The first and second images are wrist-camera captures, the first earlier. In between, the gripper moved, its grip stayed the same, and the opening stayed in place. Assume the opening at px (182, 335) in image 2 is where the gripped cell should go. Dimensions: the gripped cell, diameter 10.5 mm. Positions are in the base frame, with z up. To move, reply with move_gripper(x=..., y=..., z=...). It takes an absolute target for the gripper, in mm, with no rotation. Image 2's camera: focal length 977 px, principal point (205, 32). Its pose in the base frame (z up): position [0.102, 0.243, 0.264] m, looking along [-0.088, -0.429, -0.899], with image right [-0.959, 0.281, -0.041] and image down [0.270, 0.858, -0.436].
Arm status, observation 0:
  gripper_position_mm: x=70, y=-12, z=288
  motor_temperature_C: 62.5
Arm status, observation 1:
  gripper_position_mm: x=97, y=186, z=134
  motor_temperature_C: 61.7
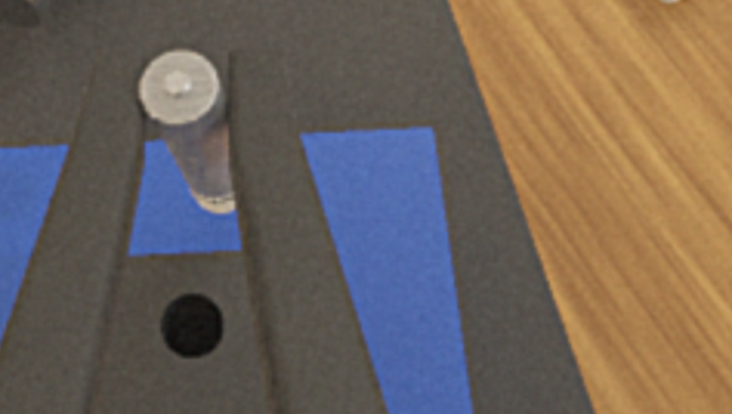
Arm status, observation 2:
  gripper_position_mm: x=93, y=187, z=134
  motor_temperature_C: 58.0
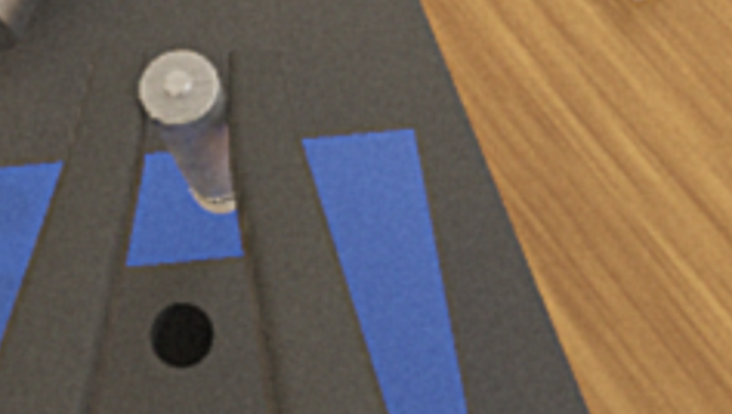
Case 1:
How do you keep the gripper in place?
move_gripper(x=93, y=187, z=134)
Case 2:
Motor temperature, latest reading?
58.0 C
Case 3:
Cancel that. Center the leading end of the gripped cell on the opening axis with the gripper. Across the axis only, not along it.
move_gripper(x=107, y=208, z=134)
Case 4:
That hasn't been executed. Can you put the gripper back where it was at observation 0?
move_gripper(x=70, y=-12, z=288)
